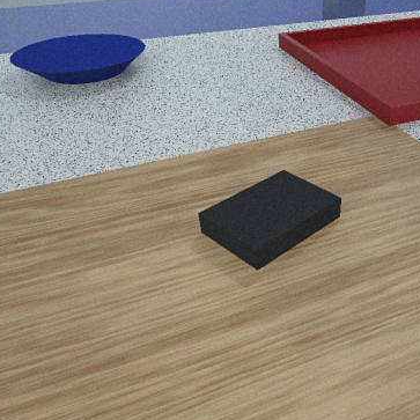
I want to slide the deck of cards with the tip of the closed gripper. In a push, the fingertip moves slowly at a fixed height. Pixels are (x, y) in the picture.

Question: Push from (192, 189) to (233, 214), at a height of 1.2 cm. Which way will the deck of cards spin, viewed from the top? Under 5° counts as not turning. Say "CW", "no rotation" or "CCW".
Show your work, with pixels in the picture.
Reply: In the picture, it goes mostly right.
The center of mass is at (271, 215). Projected to the push's height, it's at (271, 210).
The push's line passes below the center of mass.
Pushing right, below the center of mass, turns it counterclockwise.
Answer: CCW
